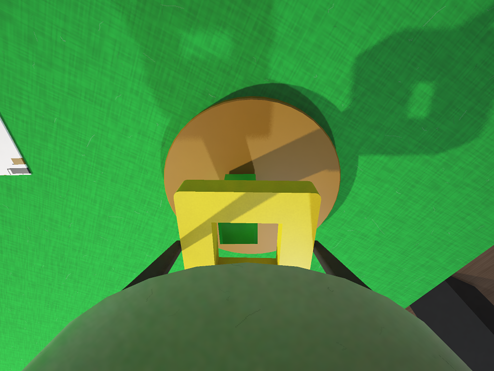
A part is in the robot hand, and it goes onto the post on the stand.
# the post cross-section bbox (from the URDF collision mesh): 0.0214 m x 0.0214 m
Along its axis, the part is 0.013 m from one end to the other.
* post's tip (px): [237, 231]
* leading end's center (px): [247, 234]
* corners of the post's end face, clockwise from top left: [220, 218], [254, 218], [254, 243], [222, 244]
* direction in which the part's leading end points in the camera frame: [0.03, -0.42, 0.91]
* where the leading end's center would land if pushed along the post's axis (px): [247, 229]
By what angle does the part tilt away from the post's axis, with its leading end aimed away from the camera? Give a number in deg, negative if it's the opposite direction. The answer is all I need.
+4
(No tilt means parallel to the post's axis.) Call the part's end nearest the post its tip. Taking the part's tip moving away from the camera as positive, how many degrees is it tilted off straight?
4°
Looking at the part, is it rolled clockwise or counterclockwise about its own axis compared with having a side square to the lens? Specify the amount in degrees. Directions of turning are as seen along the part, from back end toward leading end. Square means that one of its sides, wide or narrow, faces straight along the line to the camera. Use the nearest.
counterclockwise, 2°
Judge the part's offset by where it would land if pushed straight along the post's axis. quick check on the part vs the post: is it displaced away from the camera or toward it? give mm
toward the camera, 1.7 mm
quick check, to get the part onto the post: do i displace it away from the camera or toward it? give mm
away from the camera, 1.7 mm
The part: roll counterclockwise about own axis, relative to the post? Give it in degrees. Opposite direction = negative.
-1
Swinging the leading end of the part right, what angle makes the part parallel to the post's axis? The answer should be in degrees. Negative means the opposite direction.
-1
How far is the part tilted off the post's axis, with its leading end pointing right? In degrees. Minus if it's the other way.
+1
